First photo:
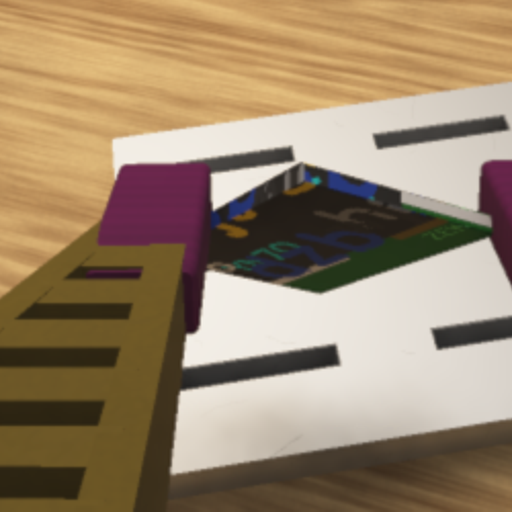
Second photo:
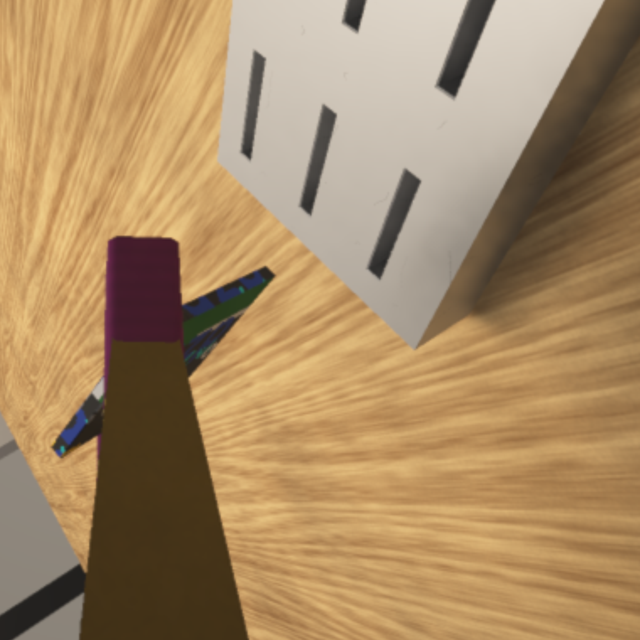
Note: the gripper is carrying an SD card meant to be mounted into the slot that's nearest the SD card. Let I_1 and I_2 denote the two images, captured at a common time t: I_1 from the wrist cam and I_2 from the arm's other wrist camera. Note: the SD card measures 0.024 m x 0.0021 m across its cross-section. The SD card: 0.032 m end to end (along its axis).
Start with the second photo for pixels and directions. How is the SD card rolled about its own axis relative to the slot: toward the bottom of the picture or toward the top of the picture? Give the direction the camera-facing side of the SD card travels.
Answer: down

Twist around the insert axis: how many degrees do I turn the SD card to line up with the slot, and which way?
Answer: 9.1°, counterclockwise

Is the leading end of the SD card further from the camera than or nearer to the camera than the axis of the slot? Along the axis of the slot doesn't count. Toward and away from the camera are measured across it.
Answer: further

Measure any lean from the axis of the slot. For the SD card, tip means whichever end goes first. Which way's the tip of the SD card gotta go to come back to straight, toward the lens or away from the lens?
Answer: Toward
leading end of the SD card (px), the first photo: (240,269)
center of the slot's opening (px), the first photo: (258,367)
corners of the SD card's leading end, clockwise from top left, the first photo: (155,242), (319,278), (319,294), (153,259)
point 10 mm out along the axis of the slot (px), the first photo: (257,342)
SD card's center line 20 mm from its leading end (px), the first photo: (332,230)
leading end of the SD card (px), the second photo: (226,324)
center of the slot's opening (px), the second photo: (391,229)
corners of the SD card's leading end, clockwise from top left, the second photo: (266,265), (276,275), (190,377), (181,367)
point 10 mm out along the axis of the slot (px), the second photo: (346,254)
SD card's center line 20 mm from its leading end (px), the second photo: (153,365)
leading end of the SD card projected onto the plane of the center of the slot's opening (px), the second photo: (386,233)
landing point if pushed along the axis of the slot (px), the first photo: (248,365)

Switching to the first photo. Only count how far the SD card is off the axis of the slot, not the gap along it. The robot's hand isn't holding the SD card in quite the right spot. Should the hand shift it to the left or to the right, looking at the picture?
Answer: It should shift it to the right.

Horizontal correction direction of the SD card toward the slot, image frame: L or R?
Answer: R
